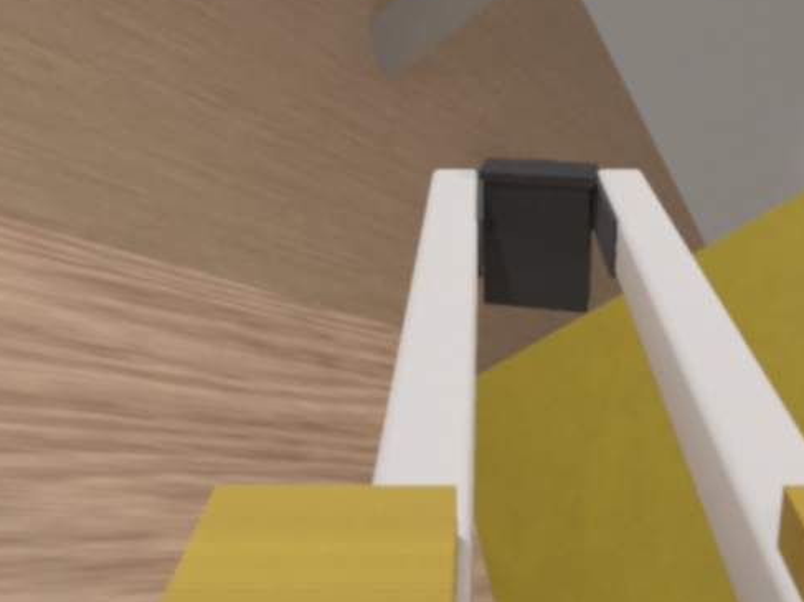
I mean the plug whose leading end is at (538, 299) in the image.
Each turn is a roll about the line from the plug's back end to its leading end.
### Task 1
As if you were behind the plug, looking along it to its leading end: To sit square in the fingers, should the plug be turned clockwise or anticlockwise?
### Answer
anticlockwise
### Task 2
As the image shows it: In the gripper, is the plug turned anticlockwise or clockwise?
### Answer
clockwise
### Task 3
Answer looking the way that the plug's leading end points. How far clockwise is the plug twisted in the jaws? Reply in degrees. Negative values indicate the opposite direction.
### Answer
12
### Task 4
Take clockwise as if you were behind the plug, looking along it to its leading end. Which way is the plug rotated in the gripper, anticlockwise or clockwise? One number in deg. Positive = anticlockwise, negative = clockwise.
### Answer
-12
